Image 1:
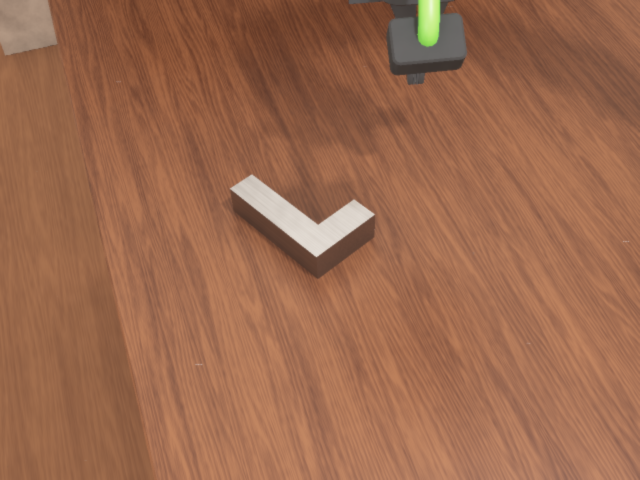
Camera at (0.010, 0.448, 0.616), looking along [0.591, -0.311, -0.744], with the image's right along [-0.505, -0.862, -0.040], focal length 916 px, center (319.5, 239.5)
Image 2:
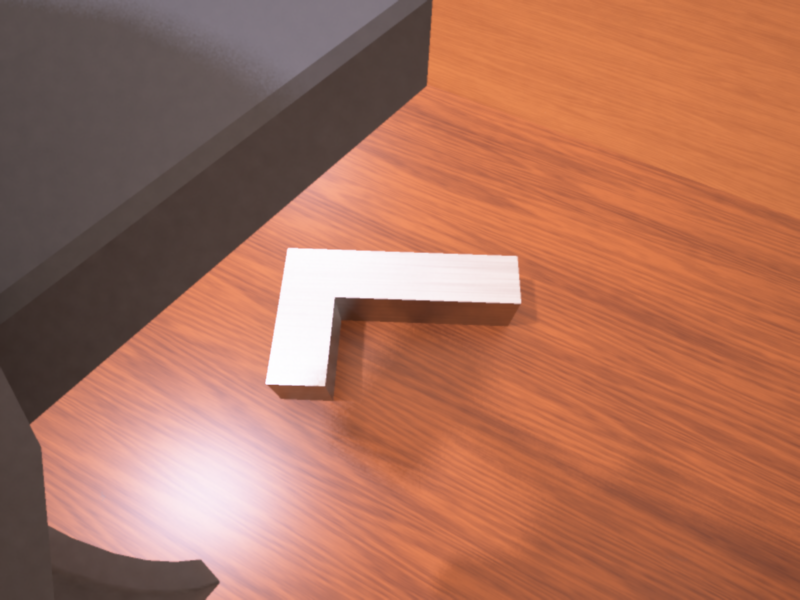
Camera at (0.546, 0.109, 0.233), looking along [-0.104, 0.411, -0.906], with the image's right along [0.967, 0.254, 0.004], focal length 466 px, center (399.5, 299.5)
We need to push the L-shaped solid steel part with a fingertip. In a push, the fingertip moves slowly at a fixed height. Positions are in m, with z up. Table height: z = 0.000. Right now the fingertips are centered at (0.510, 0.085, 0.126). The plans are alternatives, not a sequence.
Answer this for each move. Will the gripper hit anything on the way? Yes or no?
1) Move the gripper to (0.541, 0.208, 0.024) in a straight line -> Yes
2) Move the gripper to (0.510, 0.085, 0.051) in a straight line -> No
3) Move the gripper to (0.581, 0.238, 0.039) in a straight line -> No
